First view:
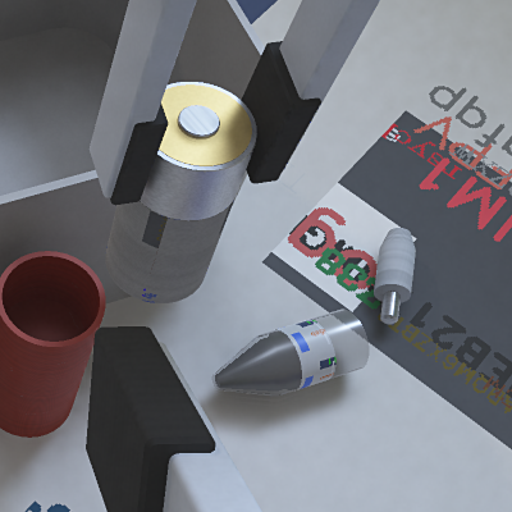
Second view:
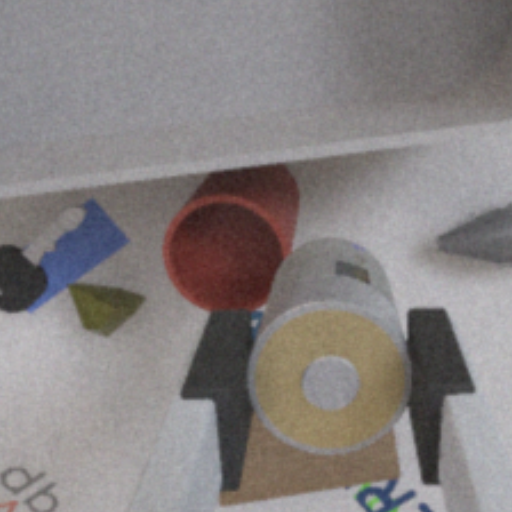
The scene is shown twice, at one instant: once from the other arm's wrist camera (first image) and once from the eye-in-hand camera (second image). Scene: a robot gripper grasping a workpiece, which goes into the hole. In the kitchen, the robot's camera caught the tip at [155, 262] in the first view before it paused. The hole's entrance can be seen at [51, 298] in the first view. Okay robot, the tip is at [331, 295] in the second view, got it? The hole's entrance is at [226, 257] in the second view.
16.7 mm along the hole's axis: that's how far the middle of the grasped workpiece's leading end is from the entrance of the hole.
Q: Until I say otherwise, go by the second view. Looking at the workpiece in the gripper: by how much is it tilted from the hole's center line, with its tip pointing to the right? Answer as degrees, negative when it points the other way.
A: 1

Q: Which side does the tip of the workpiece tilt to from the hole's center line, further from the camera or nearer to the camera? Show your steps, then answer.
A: If it were straight, the workpiece would be seen about 20° from end-on
It's seen about 16° from end-on
Its rear end leans 20 - 16 = 4° nearer to the camera, so its tip points further from the camera
Answer: Further

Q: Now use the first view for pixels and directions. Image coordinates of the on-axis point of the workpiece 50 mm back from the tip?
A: [197, 124]

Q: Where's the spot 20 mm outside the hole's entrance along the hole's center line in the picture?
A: [60, 258]

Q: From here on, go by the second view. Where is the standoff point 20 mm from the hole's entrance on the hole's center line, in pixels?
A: [214, 285]

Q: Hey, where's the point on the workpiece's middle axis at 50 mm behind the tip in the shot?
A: [330, 381]

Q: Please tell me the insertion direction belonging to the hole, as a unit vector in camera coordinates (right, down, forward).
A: [-0.08, -0.41, 0.91]

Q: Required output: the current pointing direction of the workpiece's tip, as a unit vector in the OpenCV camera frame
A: [-0.08, -0.34, 0.94]

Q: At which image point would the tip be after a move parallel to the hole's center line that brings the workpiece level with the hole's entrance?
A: [331, 272]

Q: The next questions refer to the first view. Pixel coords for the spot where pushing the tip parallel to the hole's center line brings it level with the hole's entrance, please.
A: [142, 295]
